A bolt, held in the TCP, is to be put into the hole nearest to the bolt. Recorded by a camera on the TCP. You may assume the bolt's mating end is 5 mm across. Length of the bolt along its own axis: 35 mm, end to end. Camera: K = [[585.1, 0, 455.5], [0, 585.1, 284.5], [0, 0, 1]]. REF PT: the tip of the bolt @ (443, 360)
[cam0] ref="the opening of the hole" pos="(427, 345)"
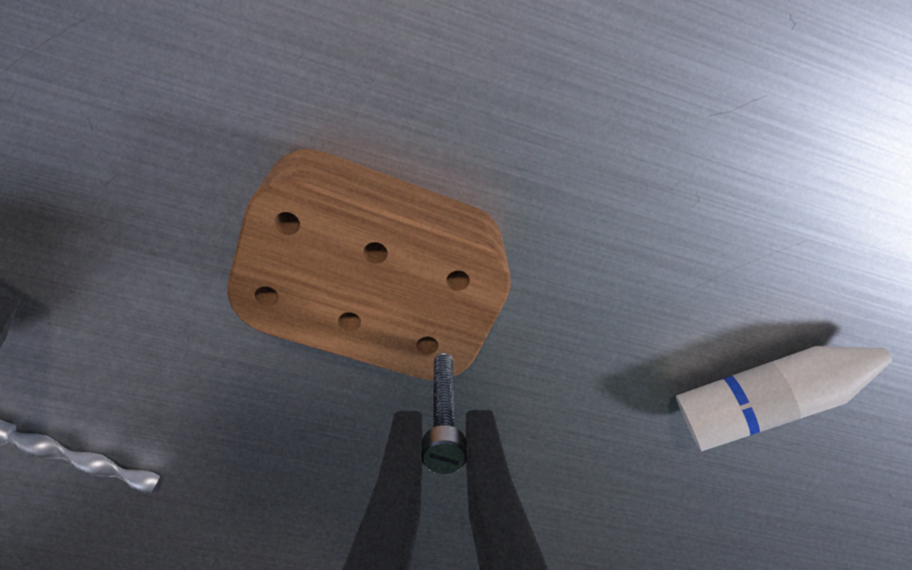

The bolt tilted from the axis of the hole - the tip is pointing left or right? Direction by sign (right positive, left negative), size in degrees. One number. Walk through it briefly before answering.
Tip at (443, 360)
30 mm back along its center line: (444, 442)
If it were straight, that would be at (444, 447)
The difference has a component of 0.9 px left
At about 4.66 px/mm, that's 0.9 / 4.66 = 0.2 mm
Its back end leans asin(0.2 / 30) = 0° that way
So: 0
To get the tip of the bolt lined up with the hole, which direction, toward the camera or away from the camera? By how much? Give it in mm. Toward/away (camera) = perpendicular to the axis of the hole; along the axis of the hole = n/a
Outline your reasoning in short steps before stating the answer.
Tip at (443, 360), hole at (427, 345)
Gap along the axis ≈ 2.8 mm
Pushed straight in, it lands at (443, 353)
Its miss has a component of 8.1 px away from the camera
Scale that way ≈ 3.06 px/mm
Offset = 8.1 / 3.06 = 2.6 mm
So: Toward, 2.6 mm
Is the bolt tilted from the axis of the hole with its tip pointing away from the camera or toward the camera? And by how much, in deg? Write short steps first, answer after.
If it were straight, the bolt would be seen about 38° from end-on
It's seen about 36° from end-on
Its back end leans 38 - 36 = 2° toward the camera, so its tip points away from the camera
So: Away, 2 degrees
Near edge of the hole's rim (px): (427, 336)
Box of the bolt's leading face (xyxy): [434, 352, 452, 367]
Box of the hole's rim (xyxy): [416, 336, 438, 354]
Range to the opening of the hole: 15.3 cm
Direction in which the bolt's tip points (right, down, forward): [-0.02, -0.47, 0.88]
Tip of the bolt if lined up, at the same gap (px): (427, 352)
